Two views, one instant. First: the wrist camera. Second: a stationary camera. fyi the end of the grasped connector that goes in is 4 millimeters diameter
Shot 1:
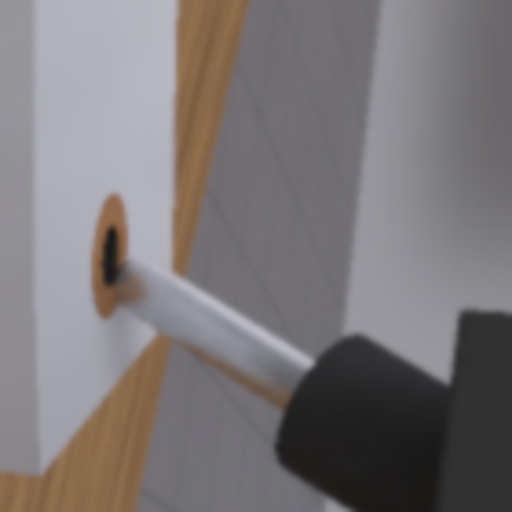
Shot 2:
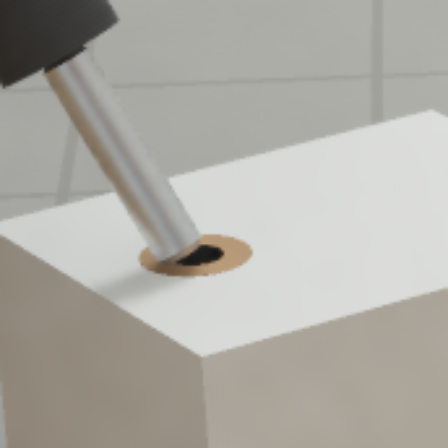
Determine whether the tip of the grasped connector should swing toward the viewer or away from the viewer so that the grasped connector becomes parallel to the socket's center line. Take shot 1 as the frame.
Toward

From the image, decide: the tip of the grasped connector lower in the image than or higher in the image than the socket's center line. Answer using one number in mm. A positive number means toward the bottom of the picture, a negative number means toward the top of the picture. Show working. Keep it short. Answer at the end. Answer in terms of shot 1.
Tip at (126, 276), socket at (109, 256)
Gap along the axis ≈ 0.9 mm
Pushed straight in, it lands at (114, 275)
Its miss has a component of 18.7 px toward the bottom of the picture
Scale that way ≈ 14.35 px/mm
Offset = 18.7 / 14.35 = 1.3 mm
So: 1.3

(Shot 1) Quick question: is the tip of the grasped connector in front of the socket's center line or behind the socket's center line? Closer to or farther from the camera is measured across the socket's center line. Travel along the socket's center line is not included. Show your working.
Shot 1: tip at (126, 276), socket at (109, 256)
Shot 2: tip at (183, 255), socket at (195, 255)
Let g be the gap along the axis, d the offset away from shot 1's camera, and s the offset downward in shot 1
s ≈ 1.3 mm
In shot 1 it looks 1.3 mm out along the axis: 0.96 g + 0.27 d = 1.3
In shot 2 it looks 0.1 mm out along the axis: 0.93 g - 0.36 d - 0.07 s = 0.1
Solving: g = 0.9 mm, d = 1.7 mm
So: Behind
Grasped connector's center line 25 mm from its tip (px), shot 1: (411, 455)
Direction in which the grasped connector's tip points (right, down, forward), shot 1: [-0.83, -0.40, 0.38]
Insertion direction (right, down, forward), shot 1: [-1.00, -0.06, 0.03]
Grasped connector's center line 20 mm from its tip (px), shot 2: (47, 31)
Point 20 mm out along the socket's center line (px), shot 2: (177, 11)
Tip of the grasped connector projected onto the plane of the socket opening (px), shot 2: (184, 265)

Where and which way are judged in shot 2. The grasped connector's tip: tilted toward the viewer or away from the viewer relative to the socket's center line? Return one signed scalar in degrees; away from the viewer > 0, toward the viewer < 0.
-15
